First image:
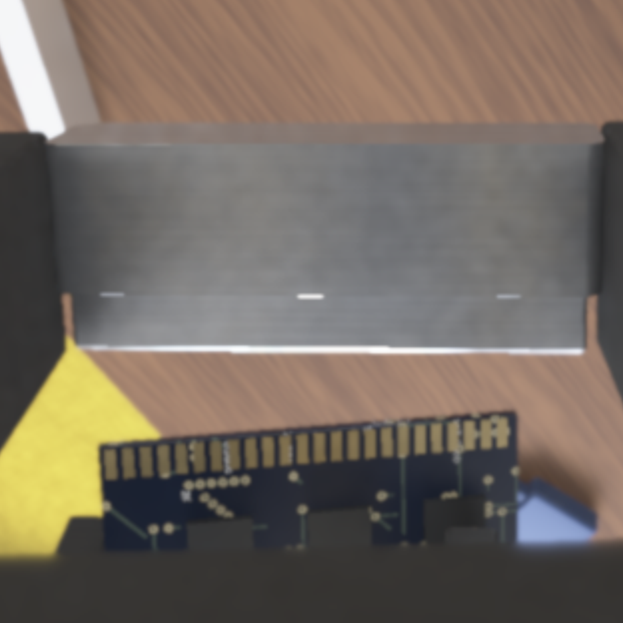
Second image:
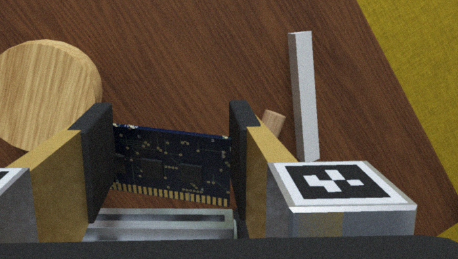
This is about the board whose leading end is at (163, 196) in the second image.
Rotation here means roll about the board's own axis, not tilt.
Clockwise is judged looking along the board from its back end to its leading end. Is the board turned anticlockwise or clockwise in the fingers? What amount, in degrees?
Clockwise, 13.6 deg
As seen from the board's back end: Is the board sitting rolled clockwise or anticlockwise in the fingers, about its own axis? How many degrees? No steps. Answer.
Clockwise, 13.6 deg
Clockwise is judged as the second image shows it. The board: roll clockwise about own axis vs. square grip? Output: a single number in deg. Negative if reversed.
13.6
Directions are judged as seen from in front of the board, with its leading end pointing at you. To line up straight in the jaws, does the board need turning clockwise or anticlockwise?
Clockwise
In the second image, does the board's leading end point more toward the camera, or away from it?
Away
